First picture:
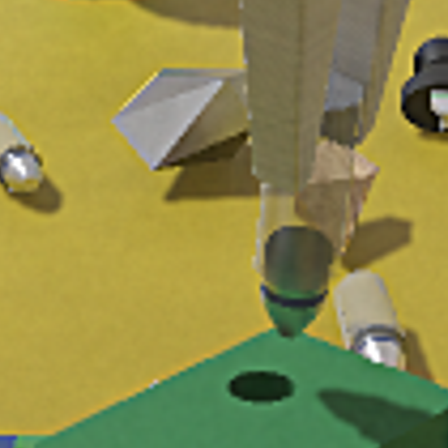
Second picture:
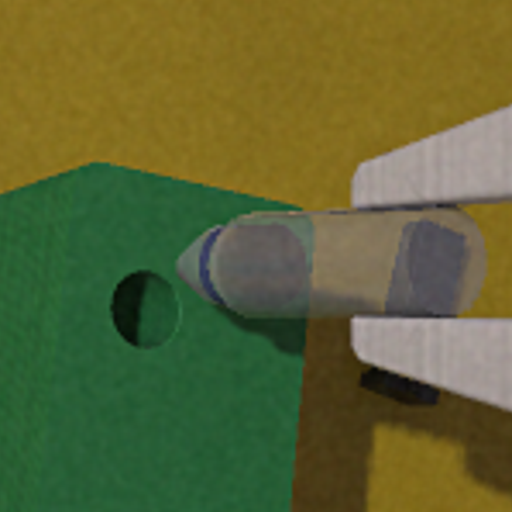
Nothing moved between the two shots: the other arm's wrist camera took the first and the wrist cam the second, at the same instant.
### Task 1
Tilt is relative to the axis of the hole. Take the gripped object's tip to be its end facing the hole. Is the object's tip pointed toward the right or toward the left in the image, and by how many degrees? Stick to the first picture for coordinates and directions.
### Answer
Toward the left, 5°
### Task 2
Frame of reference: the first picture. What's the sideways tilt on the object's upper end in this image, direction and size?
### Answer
Right, 5°
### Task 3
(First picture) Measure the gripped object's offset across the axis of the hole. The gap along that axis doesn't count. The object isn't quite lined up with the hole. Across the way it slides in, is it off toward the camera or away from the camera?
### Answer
away
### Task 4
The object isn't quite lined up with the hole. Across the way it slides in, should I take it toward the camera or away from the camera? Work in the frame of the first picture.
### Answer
toward
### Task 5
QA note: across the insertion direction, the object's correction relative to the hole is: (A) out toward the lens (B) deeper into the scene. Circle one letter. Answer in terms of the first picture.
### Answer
A
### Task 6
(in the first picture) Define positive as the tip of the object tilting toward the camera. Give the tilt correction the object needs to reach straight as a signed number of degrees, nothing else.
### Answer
9
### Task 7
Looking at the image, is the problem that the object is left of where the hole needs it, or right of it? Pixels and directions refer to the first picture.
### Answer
It's right of it.
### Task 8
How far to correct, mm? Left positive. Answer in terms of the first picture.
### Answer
3.0 mm
